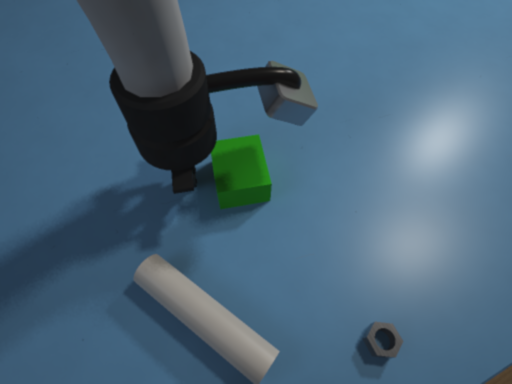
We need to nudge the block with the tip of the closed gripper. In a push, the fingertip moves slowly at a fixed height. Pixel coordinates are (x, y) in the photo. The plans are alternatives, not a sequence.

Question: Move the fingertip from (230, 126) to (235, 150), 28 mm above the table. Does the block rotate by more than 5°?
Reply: No.

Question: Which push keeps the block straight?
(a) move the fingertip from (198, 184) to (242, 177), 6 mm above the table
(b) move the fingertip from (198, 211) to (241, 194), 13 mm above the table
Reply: (a)

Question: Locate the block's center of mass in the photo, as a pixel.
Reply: (239, 171)

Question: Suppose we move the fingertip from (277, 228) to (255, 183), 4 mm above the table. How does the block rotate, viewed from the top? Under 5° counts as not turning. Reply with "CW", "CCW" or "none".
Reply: CCW

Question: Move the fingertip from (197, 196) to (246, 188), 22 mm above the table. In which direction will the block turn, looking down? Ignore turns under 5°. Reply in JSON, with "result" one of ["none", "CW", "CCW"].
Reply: {"result": "CCW"}

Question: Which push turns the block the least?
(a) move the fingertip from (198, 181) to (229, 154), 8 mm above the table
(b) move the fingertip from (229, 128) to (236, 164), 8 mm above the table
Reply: (b)
